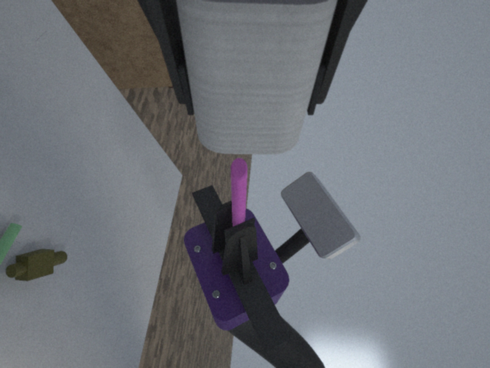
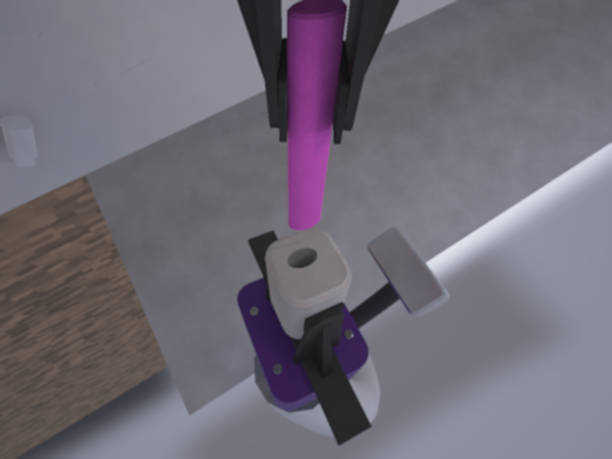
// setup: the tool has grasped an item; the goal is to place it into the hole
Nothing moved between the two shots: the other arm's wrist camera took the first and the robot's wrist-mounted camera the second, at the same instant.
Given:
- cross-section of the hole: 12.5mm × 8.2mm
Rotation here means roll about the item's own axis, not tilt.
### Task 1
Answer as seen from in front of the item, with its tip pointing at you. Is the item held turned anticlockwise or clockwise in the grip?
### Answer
clockwise
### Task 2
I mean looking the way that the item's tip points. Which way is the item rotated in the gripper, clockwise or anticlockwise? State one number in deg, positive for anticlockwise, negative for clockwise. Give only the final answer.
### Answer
27
